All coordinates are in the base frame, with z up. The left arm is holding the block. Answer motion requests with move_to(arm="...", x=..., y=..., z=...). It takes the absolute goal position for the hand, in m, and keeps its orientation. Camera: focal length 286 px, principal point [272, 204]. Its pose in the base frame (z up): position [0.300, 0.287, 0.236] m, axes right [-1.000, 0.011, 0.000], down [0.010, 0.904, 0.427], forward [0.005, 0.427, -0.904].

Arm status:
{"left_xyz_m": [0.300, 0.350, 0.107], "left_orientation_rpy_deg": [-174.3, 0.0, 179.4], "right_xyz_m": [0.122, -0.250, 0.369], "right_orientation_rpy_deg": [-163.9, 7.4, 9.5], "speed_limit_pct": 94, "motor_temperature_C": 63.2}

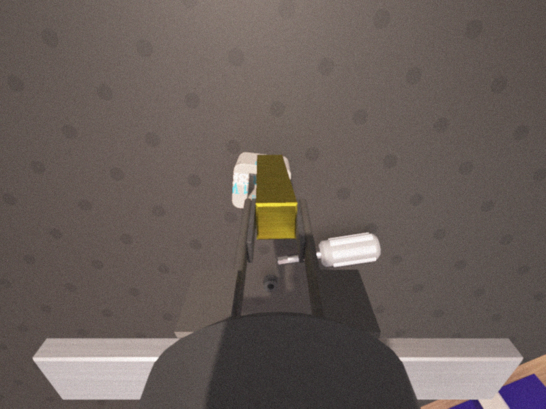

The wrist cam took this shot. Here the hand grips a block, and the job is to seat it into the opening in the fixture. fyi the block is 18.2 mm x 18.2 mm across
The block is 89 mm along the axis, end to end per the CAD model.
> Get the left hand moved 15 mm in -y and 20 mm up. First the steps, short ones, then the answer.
Now at [0.300, 0.350, 0.107]
Move by [0.000, -0.015, 0.020]
x: 0.300 + 0.000 = 0.300
y: 0.350 - 0.015 = 0.335
z: 0.107 + 0.020 = 0.127
Answer: move_to(arm="left", x=0.300, y=0.335, z=0.127)

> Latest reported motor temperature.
63.2 C

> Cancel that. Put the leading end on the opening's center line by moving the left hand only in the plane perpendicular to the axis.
move_to(arm="left", x=0.306, y=0.368, z=0.107)
